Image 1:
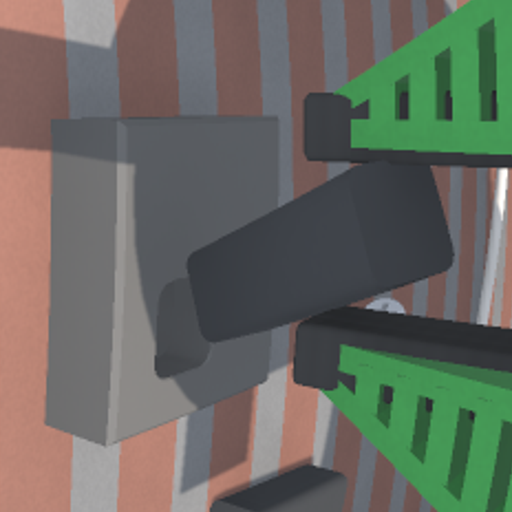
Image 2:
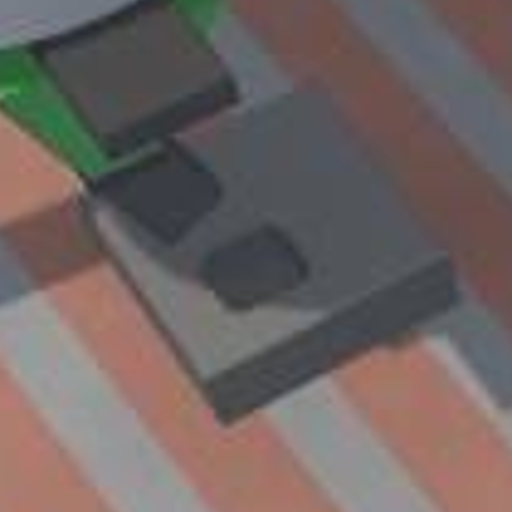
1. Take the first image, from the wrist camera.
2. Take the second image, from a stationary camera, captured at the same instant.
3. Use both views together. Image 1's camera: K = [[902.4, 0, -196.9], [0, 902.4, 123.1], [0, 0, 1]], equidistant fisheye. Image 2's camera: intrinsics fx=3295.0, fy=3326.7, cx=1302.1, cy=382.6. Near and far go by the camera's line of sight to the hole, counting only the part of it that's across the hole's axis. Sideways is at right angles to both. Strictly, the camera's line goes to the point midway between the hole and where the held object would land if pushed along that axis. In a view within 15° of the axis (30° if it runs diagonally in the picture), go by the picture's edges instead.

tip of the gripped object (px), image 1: [232, 291]
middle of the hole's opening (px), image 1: [187, 326]
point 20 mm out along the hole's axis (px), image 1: [310, 350]
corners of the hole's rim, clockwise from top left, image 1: [159, 285], [216, 271], [211, 363], [154, 383]
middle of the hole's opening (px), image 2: [253, 267]
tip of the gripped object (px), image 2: [188, 206]
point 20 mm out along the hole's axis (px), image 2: [223, 180]
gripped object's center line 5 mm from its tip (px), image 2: [163, 186]
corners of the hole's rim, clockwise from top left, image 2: [191, 259], [274, 217], [316, 275], [233, 317]
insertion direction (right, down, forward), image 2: [-0.04, 0.59, 0.80]
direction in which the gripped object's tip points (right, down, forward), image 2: [0.50, 0.56, 0.66]
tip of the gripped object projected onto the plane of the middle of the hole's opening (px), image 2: [204, 250]
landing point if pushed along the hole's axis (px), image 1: [169, 280]
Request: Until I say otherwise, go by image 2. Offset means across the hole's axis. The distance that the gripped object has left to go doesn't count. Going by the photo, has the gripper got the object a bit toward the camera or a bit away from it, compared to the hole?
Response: A bit away from the camera, 6.0 mm.
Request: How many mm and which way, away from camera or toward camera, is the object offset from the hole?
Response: 6.0 mm away from the camera.
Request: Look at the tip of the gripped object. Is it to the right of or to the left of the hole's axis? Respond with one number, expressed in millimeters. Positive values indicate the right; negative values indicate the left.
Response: -5.9
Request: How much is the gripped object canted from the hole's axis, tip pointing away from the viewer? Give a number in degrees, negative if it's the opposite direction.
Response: -19
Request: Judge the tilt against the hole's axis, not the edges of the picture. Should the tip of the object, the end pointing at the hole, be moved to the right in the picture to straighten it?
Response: No
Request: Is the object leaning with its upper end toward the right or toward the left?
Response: Its upper end is leaning toward the left.
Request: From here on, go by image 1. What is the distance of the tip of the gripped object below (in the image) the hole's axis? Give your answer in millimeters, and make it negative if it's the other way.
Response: -5.6
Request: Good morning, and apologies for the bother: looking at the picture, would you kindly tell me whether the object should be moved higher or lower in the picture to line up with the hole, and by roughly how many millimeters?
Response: Lower, by 5.6 mm
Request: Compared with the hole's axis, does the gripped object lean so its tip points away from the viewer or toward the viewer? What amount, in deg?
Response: 29° away
